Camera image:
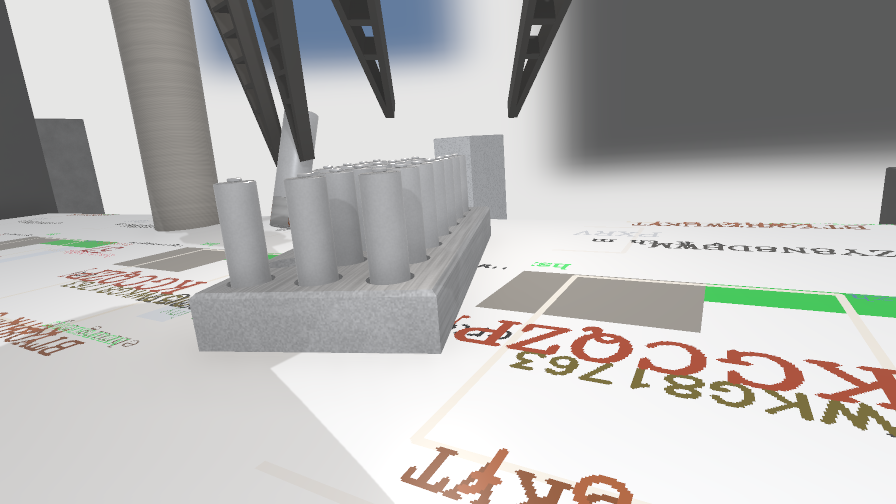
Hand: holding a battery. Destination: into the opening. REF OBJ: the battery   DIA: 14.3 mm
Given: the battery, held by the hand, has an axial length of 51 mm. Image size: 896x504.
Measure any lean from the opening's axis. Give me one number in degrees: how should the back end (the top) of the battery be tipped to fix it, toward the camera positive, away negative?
+11°
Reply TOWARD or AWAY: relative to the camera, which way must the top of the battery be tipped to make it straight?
TOWARD
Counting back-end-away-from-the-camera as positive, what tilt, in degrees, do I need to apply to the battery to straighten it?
-11 degrees
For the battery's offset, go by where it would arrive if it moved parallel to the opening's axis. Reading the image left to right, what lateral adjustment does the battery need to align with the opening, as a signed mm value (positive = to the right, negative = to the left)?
-2.1 mm
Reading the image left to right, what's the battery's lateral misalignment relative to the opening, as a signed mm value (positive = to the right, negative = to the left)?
+2.1 mm
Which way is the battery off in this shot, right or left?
It's off to the right.
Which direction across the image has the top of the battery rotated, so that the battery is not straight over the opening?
Right
